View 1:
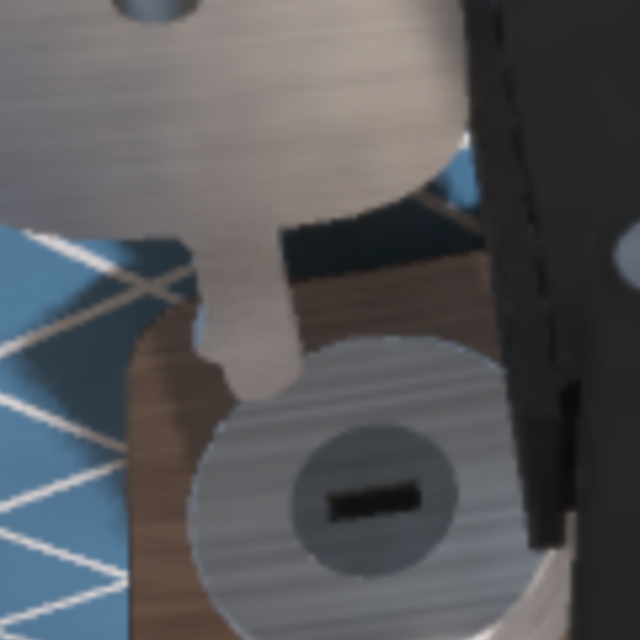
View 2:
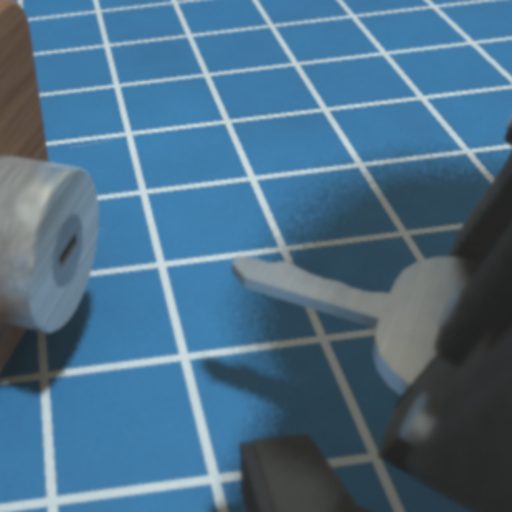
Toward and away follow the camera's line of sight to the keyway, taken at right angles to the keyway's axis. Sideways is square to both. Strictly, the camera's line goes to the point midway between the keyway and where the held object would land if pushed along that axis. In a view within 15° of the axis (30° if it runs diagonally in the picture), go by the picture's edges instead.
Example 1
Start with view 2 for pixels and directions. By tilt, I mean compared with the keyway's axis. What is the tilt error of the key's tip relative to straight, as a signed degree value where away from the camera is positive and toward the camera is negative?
+6°
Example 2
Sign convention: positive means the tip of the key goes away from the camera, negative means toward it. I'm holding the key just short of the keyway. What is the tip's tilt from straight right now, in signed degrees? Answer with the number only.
6
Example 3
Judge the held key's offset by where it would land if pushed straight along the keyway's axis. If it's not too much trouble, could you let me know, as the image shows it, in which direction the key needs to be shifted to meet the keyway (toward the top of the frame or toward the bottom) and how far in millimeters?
Toward the bottom of the frame, 3.0 mm
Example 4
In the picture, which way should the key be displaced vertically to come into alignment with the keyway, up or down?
Down
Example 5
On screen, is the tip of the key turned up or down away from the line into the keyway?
up
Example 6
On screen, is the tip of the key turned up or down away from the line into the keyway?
up
